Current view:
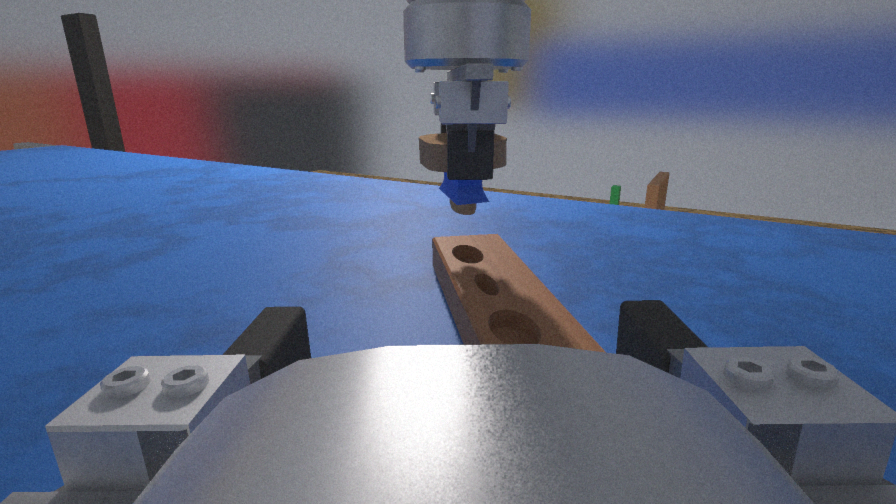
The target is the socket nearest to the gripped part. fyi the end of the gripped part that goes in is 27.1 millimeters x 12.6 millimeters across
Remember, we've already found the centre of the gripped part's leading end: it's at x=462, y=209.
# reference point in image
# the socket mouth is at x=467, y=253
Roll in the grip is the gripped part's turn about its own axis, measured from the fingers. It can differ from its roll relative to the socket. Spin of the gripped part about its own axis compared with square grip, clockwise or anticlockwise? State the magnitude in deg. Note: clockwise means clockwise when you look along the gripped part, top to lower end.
Anticlockwise, 11 degrees

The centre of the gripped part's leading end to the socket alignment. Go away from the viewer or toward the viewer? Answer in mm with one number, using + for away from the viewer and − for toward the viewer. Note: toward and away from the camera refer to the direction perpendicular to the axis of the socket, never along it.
-6.9

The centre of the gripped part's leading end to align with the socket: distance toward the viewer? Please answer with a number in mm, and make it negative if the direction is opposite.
6.9

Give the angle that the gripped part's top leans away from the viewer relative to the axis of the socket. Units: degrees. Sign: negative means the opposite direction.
-2

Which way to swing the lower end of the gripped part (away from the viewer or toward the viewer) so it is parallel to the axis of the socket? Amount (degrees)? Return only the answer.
Toward, 2 degrees

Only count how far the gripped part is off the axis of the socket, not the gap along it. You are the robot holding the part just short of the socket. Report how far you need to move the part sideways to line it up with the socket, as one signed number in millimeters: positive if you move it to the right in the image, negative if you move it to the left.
+2.6 mm

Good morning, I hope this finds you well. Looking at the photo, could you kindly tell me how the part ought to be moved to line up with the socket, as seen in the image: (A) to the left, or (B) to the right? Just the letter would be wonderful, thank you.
B

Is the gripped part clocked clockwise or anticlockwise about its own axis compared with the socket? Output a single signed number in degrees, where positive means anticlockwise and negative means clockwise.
5

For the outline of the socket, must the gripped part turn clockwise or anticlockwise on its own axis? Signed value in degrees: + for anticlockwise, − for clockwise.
-5

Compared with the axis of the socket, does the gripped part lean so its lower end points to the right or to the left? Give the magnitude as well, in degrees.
Right, 1 degree

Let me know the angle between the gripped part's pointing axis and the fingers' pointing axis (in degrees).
2 degrees

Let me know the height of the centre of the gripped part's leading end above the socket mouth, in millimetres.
22.4 mm

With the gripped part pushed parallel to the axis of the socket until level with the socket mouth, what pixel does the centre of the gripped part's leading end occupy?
x=462, y=249
